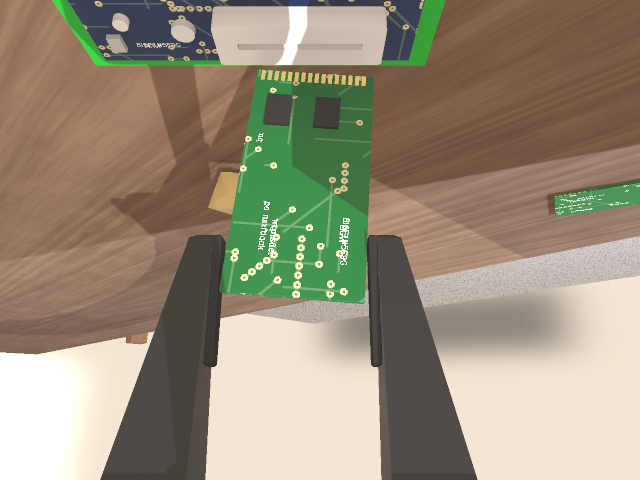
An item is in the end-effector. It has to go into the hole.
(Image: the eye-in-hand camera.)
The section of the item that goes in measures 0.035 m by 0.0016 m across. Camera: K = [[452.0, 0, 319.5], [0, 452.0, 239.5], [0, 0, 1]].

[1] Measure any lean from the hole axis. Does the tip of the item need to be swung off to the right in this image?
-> No.
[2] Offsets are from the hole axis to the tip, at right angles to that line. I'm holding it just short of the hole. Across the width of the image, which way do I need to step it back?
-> To the left.
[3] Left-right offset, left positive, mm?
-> -4.7 mm
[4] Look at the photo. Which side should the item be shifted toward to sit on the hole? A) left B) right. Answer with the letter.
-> A
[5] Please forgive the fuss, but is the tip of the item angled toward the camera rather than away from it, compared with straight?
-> No
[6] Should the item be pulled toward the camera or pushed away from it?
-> pulled
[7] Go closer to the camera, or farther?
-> Closer.
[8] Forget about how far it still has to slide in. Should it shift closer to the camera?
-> Yes
